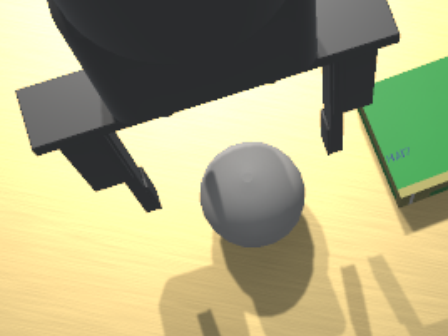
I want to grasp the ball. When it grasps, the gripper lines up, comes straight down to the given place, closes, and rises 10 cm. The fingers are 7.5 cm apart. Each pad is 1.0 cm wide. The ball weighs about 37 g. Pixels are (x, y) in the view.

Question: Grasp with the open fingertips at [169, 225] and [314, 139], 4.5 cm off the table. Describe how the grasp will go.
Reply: It slips out of the fingers as they lift.
